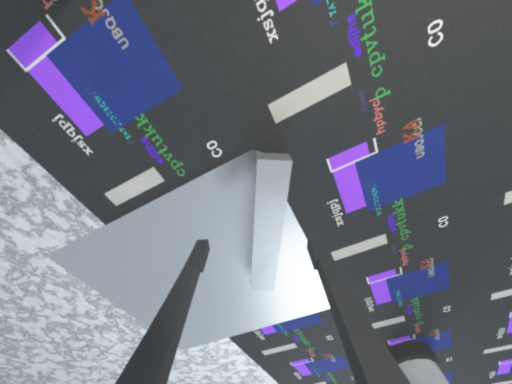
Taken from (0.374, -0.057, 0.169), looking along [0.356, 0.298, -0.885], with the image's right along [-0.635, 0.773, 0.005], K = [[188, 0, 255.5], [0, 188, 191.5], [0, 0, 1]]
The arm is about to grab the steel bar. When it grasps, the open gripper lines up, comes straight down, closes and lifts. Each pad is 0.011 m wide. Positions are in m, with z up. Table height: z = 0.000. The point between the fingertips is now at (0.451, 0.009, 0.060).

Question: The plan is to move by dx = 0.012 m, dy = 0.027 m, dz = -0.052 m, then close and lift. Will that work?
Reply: Yes.

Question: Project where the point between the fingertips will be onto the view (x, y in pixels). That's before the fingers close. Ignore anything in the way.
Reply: (269, 227)

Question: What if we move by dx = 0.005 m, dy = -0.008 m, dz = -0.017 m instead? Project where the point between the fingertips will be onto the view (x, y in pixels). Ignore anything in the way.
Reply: (246, 227)

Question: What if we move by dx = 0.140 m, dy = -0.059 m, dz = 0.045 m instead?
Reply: (73, 360)

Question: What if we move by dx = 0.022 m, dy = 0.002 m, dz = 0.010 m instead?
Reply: (241, 270)

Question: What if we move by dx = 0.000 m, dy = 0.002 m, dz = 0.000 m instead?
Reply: (260, 244)

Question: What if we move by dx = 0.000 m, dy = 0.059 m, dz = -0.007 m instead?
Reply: (308, 268)

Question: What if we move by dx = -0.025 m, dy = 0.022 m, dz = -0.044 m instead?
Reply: (291, 206)
